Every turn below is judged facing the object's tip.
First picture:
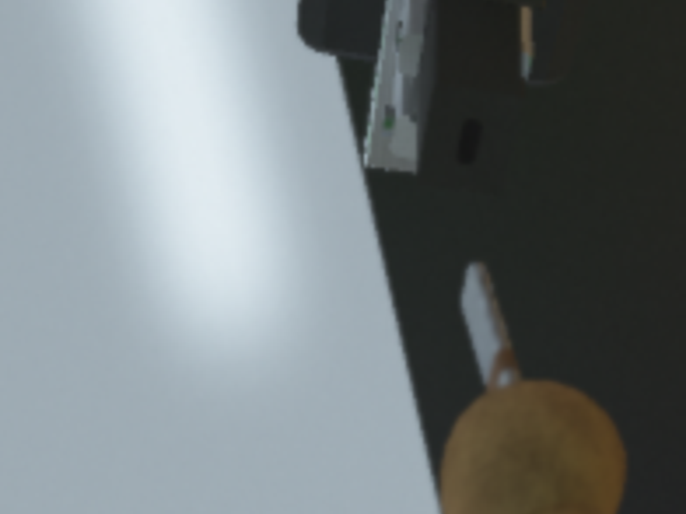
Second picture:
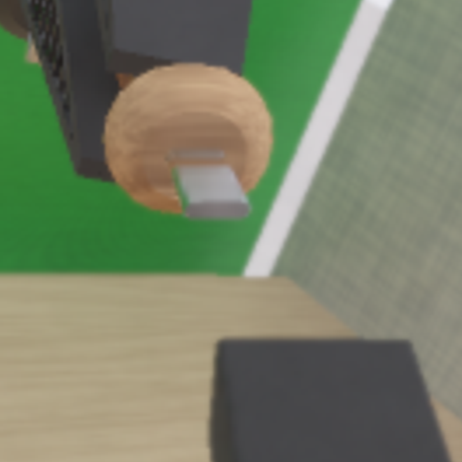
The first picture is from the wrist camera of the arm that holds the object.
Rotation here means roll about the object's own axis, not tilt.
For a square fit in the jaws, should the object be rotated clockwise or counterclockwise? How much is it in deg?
13° clockwise
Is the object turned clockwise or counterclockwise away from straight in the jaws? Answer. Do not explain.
counterclockwise
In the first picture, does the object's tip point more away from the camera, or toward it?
away
